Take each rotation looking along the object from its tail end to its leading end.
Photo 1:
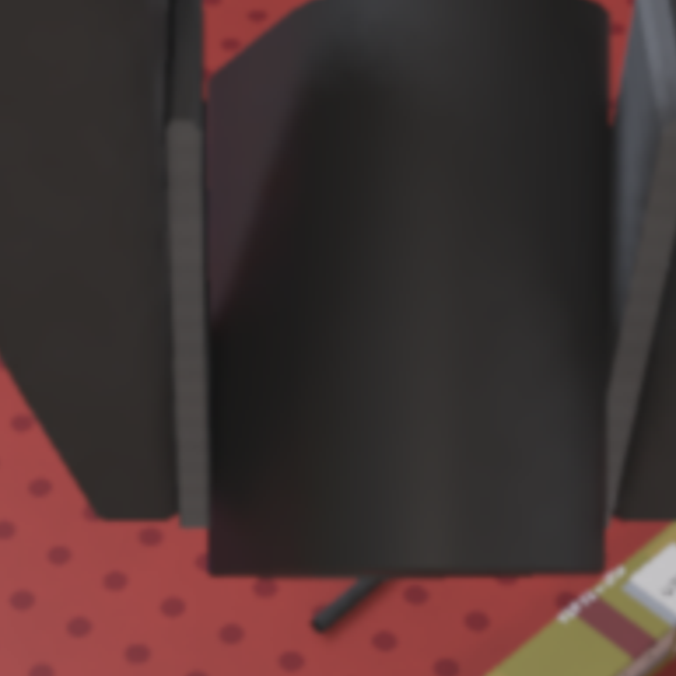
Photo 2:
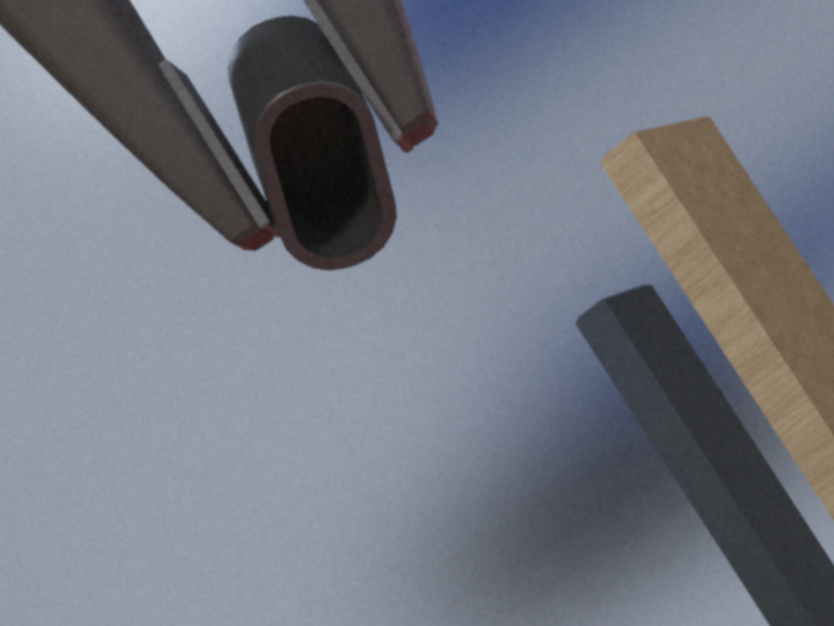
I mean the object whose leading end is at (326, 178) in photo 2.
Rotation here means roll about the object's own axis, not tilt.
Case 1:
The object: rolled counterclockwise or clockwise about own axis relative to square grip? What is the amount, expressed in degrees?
19 degrees counterclockwise
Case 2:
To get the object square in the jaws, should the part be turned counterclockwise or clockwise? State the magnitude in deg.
19 degrees clockwise
